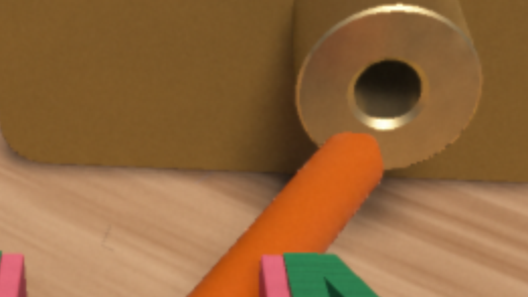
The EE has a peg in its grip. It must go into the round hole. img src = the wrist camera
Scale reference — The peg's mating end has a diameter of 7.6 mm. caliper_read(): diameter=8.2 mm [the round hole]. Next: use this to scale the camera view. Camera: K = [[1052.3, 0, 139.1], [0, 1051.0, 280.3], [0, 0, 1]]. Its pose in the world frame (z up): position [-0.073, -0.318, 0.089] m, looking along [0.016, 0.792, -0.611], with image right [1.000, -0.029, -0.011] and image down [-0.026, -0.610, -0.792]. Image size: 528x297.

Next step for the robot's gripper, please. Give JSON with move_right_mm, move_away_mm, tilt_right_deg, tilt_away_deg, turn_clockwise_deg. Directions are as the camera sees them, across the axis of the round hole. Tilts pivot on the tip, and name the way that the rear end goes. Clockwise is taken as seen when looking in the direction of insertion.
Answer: {"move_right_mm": 3.7, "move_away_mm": -1.6, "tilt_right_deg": 23, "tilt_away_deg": 9, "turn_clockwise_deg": 0}

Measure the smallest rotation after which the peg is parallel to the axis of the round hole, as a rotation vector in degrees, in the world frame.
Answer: [1, 0, 25]

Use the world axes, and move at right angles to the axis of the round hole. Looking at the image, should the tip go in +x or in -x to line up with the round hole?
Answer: +x

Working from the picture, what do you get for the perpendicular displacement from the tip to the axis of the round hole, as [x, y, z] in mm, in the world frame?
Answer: [3.1, -0.4, 2.5]

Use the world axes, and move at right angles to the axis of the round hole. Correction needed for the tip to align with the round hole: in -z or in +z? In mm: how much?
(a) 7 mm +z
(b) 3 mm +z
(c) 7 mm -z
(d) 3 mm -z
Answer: b
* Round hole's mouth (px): [388, 93]
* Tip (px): [364, 146]
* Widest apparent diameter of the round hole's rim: 70 px
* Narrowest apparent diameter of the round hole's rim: 59 px
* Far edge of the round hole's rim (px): [392, 122]
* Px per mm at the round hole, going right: 8.5
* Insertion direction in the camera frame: [0.09, -0.61, 0.79]
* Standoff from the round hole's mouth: 9 mm
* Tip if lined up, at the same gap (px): [395, 128]
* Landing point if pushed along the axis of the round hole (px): [359, 111]
